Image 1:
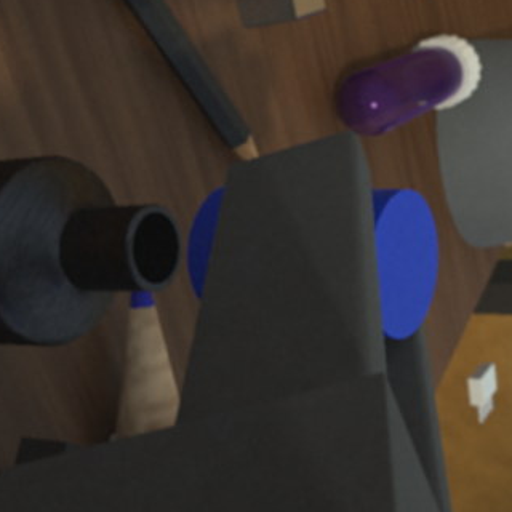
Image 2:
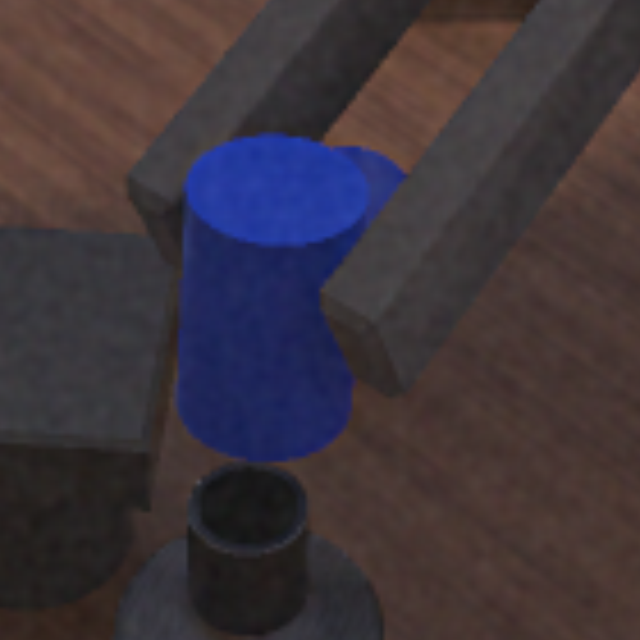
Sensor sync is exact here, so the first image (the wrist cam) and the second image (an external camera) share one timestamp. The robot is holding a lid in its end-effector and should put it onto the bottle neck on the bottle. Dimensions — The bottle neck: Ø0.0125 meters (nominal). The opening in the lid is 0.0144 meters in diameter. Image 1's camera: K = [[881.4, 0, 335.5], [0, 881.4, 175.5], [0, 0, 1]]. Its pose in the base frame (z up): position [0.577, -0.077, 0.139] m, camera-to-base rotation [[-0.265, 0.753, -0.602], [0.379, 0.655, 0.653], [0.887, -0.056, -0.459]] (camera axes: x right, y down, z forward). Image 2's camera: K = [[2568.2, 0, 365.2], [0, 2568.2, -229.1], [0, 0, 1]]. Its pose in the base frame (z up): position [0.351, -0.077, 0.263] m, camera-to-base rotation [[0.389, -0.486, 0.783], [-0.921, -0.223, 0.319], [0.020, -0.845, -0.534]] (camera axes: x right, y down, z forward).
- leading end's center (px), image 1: (229, 249)
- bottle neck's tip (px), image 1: (156, 247)
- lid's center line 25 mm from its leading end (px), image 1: (395, 263)
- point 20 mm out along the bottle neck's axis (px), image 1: (277, 245)
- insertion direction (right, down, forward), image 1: [-0.89, 0.06, 0.46]
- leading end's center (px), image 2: (263, 403)
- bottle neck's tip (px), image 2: (248, 505)
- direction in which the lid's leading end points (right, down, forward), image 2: [-0.07, 0.89, 0.45]
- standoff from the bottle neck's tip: 13.7 mm
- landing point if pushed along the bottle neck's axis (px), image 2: (263, 498)
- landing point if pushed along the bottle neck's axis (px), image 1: (148, 251)
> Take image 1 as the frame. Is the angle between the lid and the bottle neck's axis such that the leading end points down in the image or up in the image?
up
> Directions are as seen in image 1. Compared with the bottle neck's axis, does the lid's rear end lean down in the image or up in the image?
down
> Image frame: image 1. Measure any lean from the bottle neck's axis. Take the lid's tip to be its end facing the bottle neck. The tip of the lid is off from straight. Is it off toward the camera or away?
away
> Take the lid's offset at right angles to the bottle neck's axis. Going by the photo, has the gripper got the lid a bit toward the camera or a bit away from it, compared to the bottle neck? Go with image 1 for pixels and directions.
A bit toward the camera, 1.8 mm.
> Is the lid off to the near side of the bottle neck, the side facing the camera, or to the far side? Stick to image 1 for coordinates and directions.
near
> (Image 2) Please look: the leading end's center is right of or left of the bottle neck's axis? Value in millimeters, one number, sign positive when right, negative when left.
1.6
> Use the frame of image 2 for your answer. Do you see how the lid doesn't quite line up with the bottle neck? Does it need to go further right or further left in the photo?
It needs to go further left.
